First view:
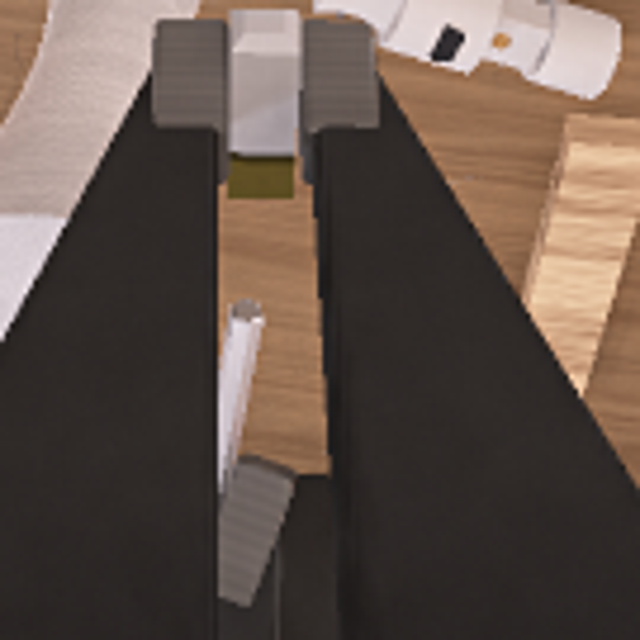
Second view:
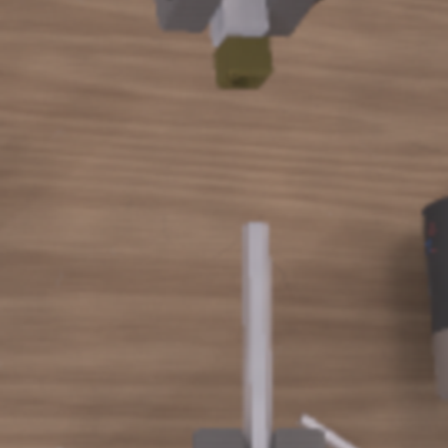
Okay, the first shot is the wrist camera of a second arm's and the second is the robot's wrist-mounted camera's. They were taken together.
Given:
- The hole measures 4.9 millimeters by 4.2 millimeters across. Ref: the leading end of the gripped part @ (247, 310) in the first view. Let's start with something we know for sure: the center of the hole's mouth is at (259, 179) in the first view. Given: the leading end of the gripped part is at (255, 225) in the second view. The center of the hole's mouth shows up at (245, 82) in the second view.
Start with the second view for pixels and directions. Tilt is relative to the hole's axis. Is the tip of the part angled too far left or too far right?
Too far right
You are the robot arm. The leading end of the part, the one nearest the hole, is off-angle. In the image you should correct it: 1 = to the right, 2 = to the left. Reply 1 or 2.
2
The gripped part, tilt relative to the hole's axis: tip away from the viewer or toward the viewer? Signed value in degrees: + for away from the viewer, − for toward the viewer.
+1
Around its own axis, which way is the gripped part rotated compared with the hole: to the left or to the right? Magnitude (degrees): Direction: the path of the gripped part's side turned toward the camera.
Unclear from this view: probably between 26 degrees left and 12 degrees right. A closer look or another angle would help.
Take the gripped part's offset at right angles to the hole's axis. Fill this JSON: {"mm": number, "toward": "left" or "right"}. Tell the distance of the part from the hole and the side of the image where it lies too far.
{"mm": 0.9, "toward": "left"}
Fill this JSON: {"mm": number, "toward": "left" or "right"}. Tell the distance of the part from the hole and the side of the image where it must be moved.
{"mm": 0.9, "toward": "right"}
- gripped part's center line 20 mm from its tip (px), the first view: (230, 403)
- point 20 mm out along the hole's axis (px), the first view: (255, 291)
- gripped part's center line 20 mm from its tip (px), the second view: (257, 347)
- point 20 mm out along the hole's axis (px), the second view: (258, 200)
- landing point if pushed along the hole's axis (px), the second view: (239, 82)
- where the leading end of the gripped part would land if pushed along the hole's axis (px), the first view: (251, 177)
